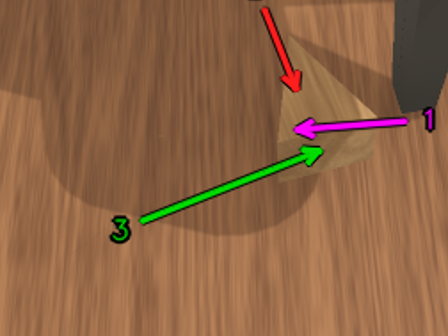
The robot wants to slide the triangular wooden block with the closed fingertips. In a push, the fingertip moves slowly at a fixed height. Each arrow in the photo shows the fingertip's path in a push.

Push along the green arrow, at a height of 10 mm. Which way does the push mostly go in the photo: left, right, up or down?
right

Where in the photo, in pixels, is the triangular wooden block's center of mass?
(313, 118)

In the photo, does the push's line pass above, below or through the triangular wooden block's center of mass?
Below it

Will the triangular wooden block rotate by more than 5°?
Yes
